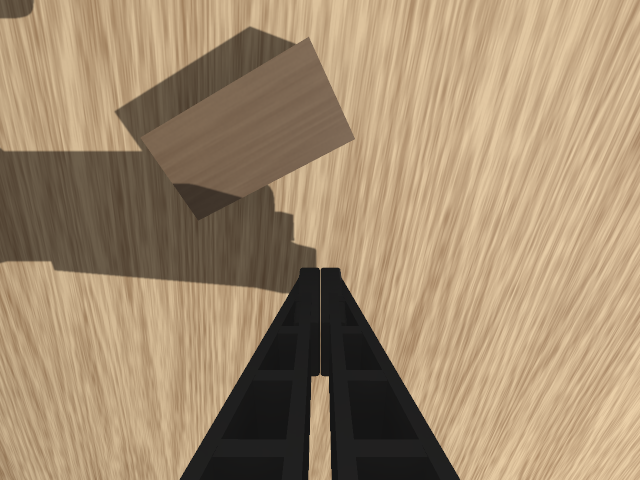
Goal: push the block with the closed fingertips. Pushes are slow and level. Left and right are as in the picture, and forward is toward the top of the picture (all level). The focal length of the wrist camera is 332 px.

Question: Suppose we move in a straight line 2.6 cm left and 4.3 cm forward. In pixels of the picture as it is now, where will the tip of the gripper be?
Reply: (234, 169)

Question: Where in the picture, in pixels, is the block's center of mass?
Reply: (255, 133)

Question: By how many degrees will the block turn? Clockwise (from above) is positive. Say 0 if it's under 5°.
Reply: 31
